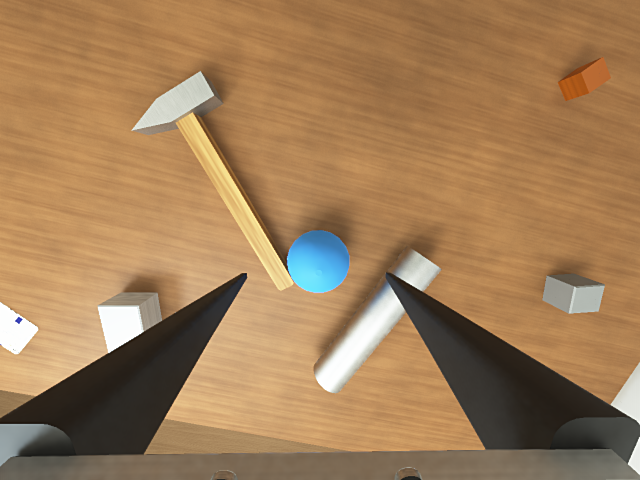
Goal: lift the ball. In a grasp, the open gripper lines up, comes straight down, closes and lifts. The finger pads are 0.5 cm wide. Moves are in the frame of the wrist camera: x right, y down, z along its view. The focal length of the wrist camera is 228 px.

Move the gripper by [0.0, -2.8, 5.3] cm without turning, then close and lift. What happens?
A finger catches its edge, and pushes it aside.
